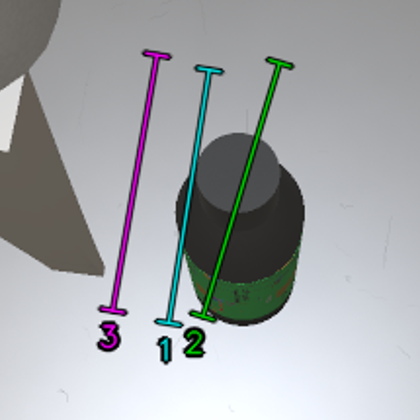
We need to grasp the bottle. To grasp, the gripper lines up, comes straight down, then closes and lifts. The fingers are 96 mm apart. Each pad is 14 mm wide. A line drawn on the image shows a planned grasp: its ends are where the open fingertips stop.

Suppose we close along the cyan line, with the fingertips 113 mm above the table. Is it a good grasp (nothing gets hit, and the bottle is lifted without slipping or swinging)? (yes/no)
no
